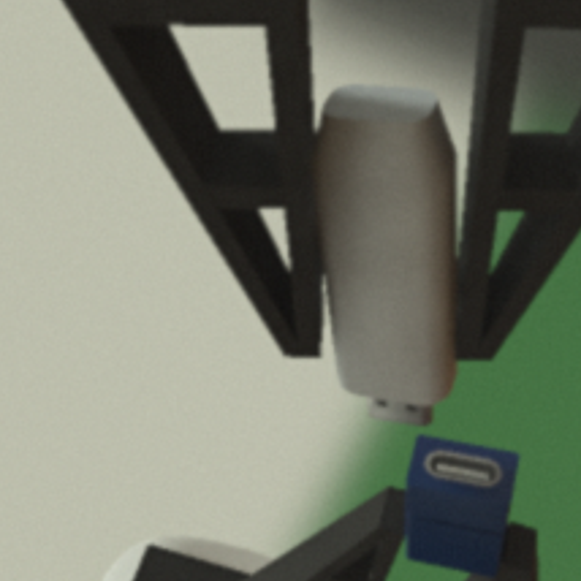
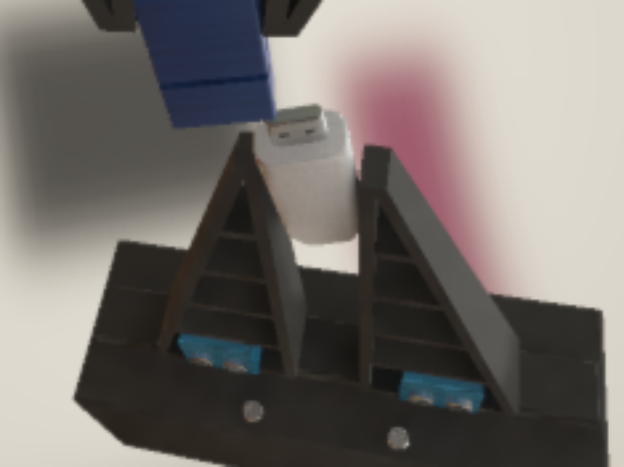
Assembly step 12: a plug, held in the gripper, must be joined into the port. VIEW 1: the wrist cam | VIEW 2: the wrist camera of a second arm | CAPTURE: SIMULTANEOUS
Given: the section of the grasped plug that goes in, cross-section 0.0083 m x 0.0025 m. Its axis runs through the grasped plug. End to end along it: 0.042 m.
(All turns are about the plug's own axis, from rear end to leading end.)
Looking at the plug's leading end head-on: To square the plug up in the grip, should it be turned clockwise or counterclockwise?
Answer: clockwise
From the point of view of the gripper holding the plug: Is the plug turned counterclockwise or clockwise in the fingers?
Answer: clockwise
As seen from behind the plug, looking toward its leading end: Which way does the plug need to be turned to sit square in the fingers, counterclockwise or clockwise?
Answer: counterclockwise
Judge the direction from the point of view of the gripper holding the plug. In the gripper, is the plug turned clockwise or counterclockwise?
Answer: clockwise
